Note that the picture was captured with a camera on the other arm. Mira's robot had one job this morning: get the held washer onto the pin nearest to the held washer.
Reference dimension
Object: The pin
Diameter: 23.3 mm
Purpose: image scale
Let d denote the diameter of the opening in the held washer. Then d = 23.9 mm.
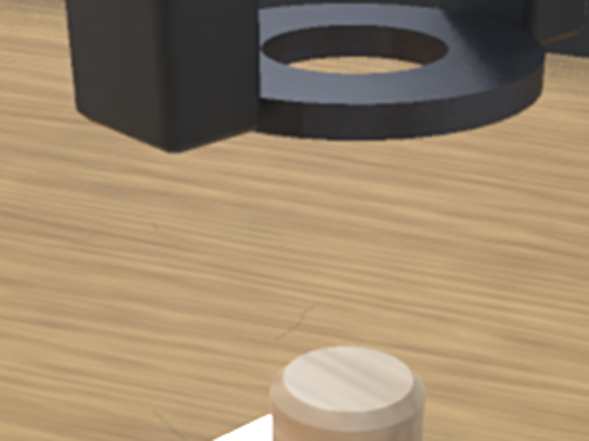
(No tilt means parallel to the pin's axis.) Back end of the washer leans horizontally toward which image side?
Left

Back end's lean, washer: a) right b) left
b
